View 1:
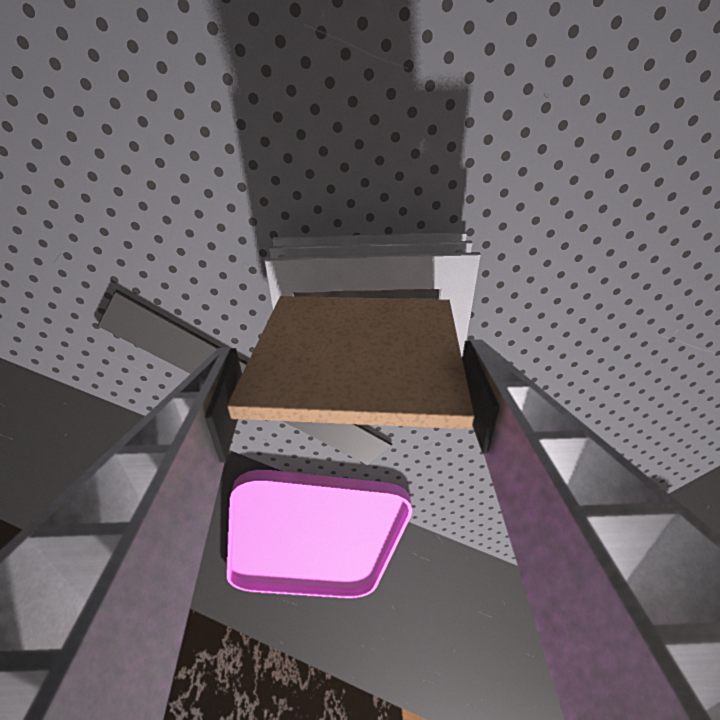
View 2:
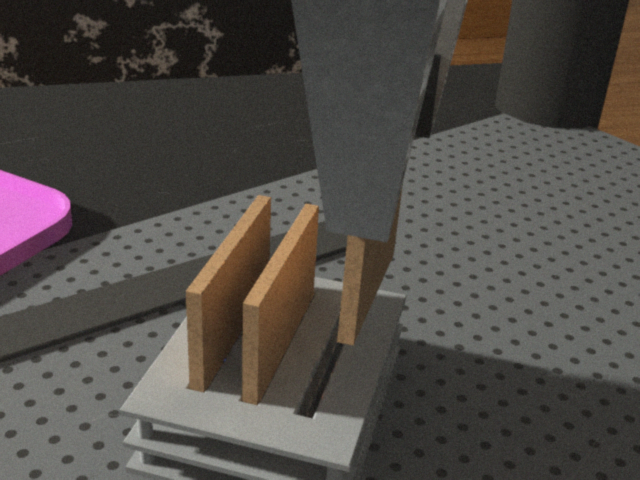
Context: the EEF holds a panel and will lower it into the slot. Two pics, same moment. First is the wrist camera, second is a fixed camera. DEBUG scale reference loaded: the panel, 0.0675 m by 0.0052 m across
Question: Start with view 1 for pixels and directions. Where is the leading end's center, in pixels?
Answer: (363, 303)

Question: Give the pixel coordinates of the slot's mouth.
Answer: (366, 297)

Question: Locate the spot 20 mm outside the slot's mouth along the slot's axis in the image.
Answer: (368, 318)

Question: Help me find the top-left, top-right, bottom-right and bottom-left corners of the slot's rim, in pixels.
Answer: (292, 293), (440, 289), (438, 300), (294, 304)

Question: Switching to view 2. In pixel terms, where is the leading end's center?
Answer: (368, 294)

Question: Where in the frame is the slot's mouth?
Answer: (331, 351)

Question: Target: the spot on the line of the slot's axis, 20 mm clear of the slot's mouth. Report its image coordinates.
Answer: (334, 306)

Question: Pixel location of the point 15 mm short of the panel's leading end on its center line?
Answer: (372, 254)

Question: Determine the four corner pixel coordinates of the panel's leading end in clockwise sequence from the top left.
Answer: (380, 253), (393, 255), (353, 345), (337, 342)

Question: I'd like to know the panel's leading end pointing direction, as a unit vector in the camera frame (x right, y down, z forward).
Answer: [-0.08, 0.90, 0.42]

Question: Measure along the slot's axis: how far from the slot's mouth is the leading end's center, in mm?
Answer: 26 mm

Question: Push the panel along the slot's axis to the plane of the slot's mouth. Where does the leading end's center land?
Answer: (362, 354)

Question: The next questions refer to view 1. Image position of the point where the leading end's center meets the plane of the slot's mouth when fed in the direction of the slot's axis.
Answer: (361, 275)

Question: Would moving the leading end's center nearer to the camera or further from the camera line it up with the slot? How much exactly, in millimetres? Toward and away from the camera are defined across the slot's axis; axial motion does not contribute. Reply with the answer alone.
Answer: Further, 11 mm

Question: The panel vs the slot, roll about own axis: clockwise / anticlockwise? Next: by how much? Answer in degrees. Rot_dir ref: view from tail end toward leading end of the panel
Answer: 0 degrees

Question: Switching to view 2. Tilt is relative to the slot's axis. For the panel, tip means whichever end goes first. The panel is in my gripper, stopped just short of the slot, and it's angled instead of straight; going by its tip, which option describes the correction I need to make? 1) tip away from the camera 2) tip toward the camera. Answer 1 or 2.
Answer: 1

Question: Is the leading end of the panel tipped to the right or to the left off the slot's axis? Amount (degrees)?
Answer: Left, 1 degree
